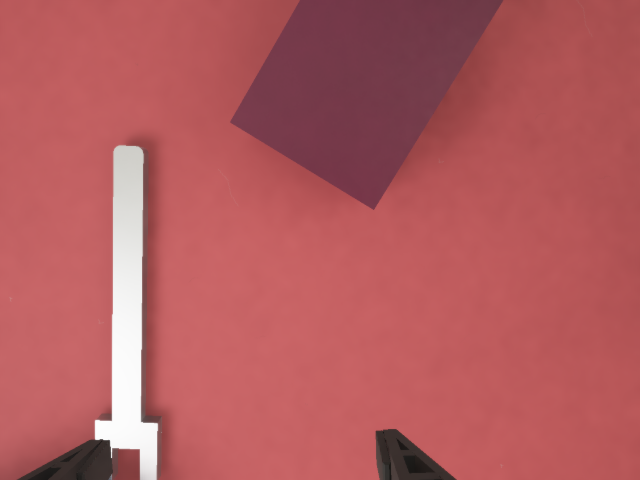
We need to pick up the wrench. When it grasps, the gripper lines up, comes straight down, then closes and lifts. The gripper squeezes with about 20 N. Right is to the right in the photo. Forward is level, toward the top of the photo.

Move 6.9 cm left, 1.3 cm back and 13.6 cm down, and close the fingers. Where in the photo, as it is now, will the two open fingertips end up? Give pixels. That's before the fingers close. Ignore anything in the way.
(74, 336) and (201, 331)

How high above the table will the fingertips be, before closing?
0.4 cm

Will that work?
Yes.
